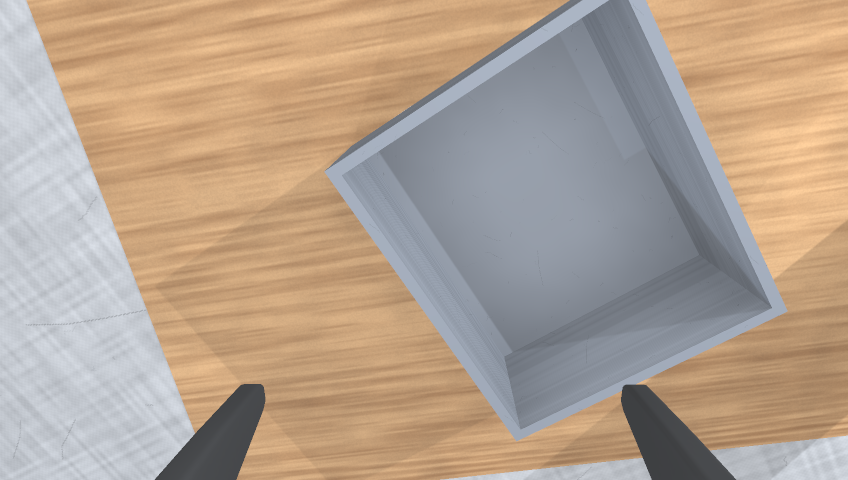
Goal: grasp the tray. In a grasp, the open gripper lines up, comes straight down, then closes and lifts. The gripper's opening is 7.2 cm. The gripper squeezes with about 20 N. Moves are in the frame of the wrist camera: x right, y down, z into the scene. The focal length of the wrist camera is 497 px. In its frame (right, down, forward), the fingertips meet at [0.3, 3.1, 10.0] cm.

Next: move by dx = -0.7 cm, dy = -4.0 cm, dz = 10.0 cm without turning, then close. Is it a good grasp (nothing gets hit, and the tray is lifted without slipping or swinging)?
Yes.

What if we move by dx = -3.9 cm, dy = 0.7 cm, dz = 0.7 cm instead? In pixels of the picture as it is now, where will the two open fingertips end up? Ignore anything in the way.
[97, 416] and [427, 417]

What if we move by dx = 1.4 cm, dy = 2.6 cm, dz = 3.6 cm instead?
[356, 446] and [619, 447]

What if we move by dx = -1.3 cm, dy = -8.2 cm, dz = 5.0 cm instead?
[275, 73] and [512, 68]
